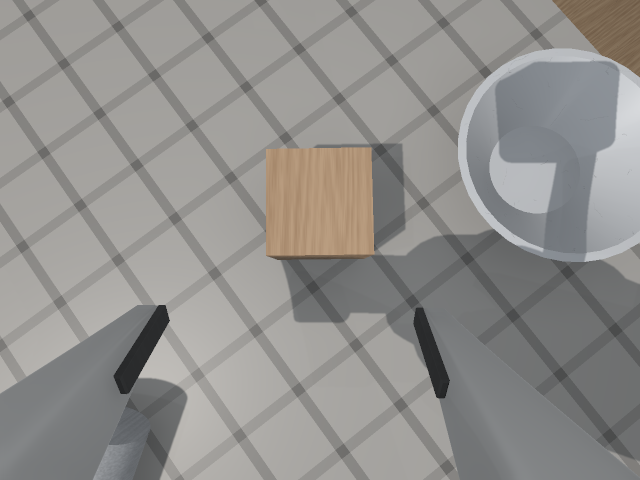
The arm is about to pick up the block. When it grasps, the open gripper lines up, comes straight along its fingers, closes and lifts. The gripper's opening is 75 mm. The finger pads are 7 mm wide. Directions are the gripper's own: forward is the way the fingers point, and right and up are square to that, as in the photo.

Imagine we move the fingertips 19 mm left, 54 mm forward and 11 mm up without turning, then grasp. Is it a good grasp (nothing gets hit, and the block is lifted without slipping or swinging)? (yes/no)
no

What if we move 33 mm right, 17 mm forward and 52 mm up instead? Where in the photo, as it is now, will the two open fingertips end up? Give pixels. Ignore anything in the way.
[272, 125] and [547, 127]
